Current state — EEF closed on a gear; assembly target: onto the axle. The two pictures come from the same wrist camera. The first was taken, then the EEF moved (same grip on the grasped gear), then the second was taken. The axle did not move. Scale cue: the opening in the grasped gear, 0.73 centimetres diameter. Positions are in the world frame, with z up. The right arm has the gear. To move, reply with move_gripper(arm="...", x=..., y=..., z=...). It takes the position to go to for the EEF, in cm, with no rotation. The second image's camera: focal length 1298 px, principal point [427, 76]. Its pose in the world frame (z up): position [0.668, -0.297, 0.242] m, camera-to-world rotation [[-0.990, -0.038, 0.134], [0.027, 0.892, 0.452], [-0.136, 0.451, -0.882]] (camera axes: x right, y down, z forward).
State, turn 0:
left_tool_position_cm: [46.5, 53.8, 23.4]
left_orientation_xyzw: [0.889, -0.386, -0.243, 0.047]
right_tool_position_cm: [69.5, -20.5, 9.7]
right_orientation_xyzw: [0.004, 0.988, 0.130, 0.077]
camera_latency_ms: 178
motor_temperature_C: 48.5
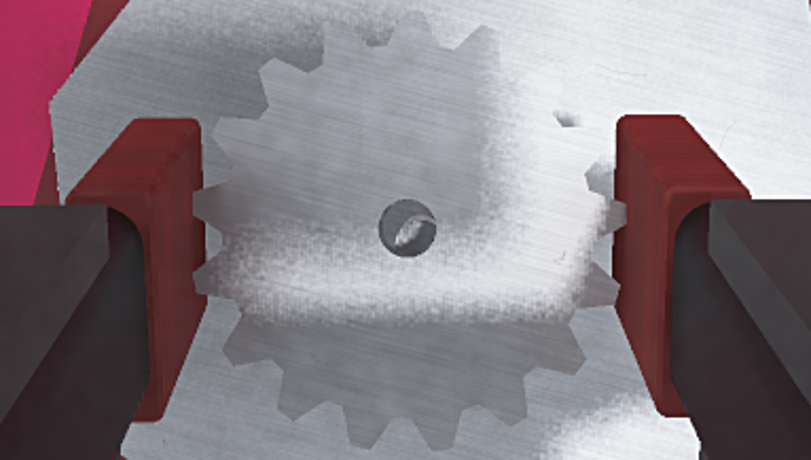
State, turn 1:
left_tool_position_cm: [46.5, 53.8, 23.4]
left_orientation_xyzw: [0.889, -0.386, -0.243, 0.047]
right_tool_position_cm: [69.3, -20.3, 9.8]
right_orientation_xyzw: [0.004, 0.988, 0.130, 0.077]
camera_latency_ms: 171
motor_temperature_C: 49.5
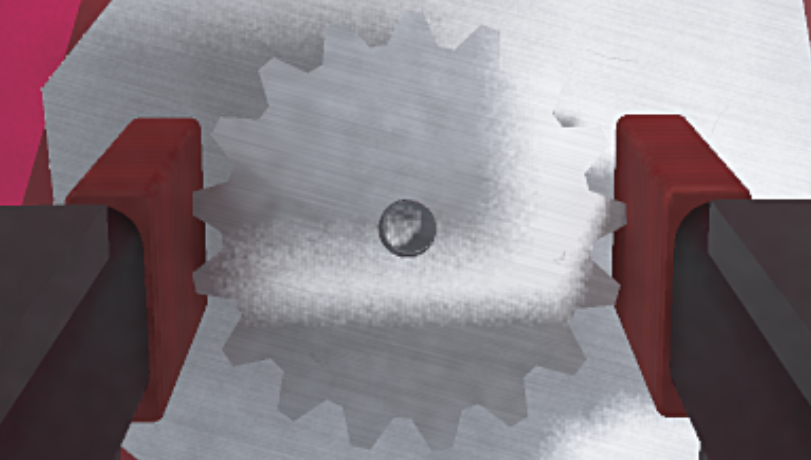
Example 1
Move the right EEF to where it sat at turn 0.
move_gripper(arm="right", x=69.5, y=-20.5, z=9.7)
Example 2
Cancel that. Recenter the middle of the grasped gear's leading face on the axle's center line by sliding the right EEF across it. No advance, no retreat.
move_gripper(arm="right", x=69.3, y=-20.3, z=9.8)
